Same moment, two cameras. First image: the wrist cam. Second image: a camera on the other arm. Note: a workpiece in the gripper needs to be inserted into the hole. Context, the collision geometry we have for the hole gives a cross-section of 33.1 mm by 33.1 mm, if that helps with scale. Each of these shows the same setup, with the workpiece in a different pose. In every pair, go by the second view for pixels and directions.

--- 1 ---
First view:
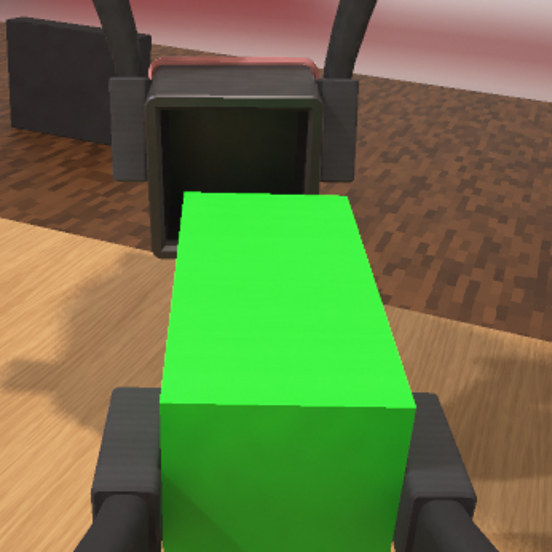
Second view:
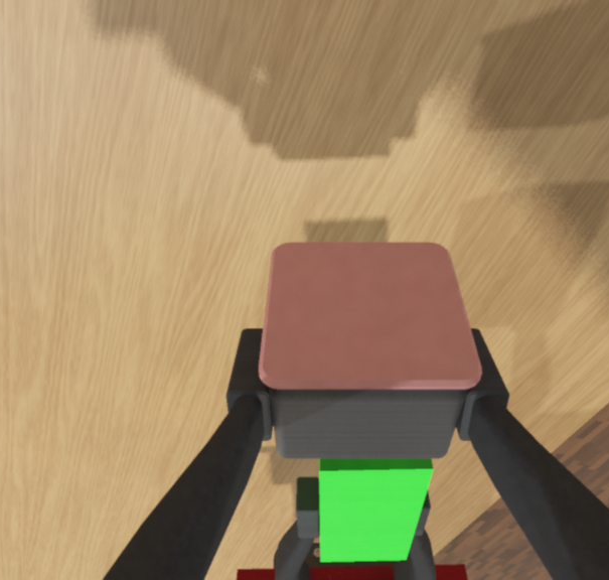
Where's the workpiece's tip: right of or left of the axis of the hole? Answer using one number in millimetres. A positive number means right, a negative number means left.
4.6

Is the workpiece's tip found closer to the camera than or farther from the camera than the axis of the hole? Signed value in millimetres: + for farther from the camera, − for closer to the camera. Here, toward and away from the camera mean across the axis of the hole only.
8.5

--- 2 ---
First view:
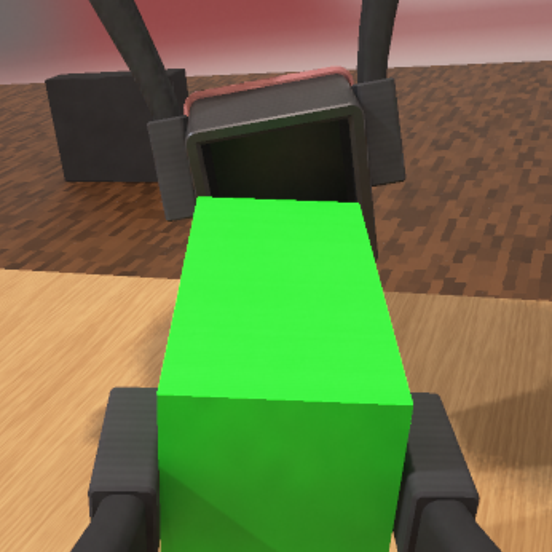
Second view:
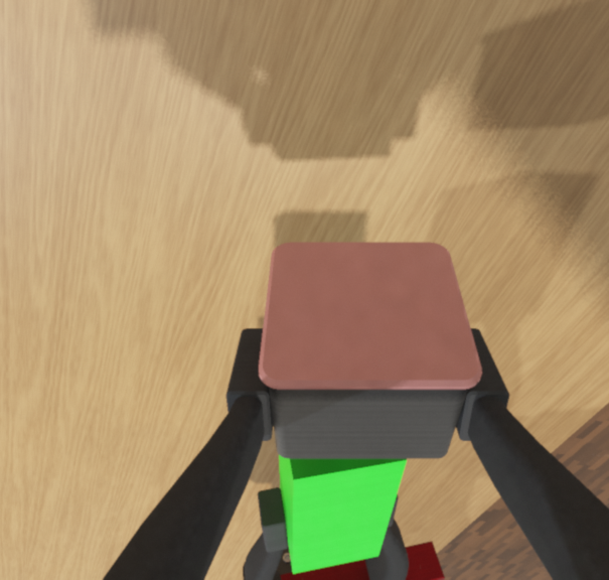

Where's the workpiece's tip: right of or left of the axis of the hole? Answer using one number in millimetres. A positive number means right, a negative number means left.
-5.1

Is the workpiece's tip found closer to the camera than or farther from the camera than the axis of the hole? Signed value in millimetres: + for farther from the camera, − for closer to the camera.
5.2
